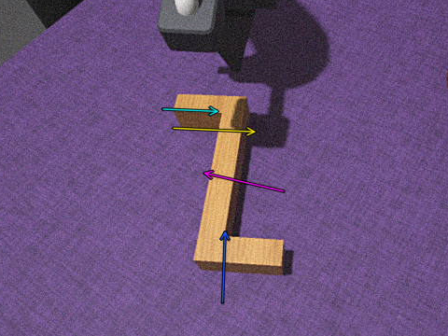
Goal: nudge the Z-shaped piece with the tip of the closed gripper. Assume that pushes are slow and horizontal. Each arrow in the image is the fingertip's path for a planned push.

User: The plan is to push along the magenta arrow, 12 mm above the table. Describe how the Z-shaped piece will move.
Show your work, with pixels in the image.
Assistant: The push goes from (283, 191) to (204, 173).
In the image, it goes mostly left.
The center of mass is at (225, 177).
The push's line passes through the center of mass.
Pushing left, through the center of mass, slides it with almost no turn.
Answer: It slides along with almost no turn.
